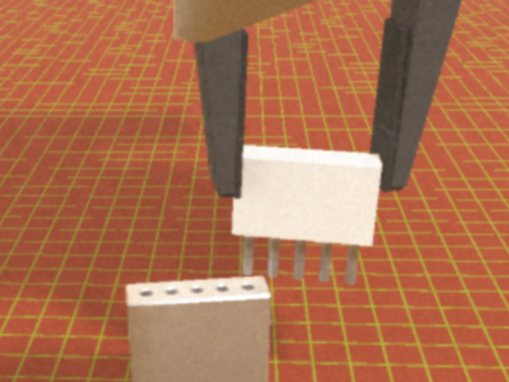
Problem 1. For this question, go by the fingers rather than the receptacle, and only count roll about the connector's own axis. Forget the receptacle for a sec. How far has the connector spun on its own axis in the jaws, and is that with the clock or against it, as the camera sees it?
17.0 degrees with the clock

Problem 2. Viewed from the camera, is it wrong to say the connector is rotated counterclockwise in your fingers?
Yes

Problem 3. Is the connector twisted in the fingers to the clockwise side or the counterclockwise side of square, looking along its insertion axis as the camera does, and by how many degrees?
the clockwise side, 17.0 degrees

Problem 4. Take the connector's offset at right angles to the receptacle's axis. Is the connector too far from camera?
Yes

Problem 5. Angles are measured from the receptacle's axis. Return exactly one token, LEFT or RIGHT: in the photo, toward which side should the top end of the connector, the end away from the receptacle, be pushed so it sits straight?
LEFT

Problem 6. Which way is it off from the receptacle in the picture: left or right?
Right

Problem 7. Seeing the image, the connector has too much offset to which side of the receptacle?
The right

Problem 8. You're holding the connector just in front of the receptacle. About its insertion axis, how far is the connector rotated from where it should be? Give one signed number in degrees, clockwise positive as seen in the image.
+15.0°

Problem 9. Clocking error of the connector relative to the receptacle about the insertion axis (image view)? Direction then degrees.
CW 15.0 deg
